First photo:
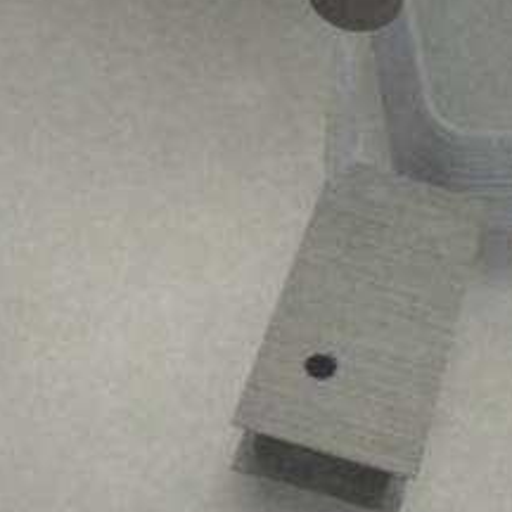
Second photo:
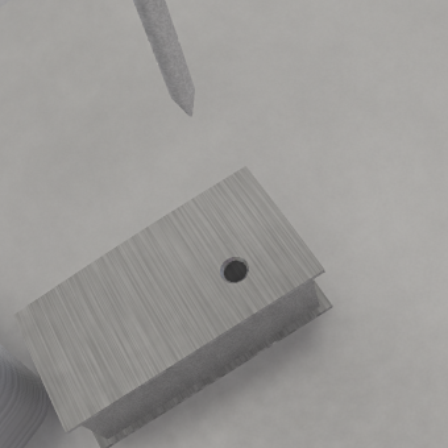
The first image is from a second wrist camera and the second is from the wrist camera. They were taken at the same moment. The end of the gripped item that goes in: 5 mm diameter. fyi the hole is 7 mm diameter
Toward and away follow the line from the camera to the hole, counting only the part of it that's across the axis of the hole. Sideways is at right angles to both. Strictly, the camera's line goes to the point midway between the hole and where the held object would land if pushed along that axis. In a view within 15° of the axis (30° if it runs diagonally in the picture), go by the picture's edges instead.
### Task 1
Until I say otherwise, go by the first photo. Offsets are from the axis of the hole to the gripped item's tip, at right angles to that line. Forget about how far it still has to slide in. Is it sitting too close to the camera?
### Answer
Yes

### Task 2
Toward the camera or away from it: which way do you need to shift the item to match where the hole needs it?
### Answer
Away

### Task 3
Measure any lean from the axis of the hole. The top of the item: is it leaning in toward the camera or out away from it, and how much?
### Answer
In toward the camera, 2 degrees

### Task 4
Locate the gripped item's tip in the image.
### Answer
(334, 188)

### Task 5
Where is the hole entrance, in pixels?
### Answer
(320, 364)

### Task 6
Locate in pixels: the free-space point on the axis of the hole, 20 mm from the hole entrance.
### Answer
(328, 319)

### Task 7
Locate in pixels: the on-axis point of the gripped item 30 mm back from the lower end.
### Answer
(349, 51)

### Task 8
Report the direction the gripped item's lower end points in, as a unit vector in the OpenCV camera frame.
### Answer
[-0.13, 0.45, 0.89]

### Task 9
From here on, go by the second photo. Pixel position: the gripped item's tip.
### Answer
(190, 115)

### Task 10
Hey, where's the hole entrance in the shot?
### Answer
(234, 270)

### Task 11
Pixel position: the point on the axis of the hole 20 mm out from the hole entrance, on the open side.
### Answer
(217, 236)

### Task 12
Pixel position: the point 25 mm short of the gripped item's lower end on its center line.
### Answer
(158, 26)

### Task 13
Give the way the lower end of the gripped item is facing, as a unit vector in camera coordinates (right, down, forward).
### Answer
[0.18, 0.33, 0.93]

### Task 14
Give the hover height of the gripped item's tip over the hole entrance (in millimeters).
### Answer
68.5 mm

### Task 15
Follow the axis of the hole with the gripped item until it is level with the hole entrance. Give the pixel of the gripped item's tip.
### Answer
(256, 265)

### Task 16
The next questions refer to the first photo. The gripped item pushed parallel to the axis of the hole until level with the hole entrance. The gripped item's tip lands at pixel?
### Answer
(303, 381)

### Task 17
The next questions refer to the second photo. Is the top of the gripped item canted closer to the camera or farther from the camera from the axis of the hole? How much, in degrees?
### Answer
closer, 1 degree

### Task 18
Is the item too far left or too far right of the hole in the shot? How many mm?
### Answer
Right, 6.2 mm

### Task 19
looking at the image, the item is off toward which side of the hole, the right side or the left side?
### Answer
the right side
